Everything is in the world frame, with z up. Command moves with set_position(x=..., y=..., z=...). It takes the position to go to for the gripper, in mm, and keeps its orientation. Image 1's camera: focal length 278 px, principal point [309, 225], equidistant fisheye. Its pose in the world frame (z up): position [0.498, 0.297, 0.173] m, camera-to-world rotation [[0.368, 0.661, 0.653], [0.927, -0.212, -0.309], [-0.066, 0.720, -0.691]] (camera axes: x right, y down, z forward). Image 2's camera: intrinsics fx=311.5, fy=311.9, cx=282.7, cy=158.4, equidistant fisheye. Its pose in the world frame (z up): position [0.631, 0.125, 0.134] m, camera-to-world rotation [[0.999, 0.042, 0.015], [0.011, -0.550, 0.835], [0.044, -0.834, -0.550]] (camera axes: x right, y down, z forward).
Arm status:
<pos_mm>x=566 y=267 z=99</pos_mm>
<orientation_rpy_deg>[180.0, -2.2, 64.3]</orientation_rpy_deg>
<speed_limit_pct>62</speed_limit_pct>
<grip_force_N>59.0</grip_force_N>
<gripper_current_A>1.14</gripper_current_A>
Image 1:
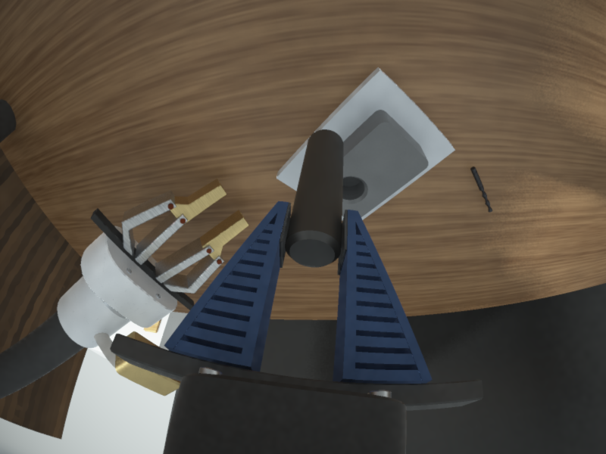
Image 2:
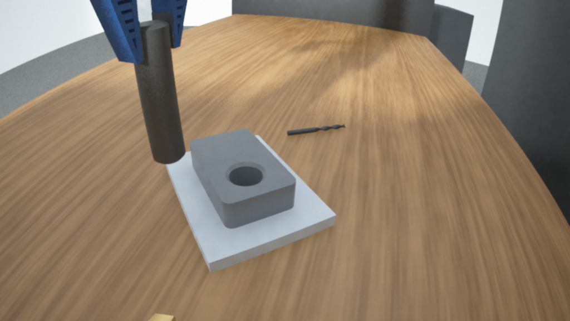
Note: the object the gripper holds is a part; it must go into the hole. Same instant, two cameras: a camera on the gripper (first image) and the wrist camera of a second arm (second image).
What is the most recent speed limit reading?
62%
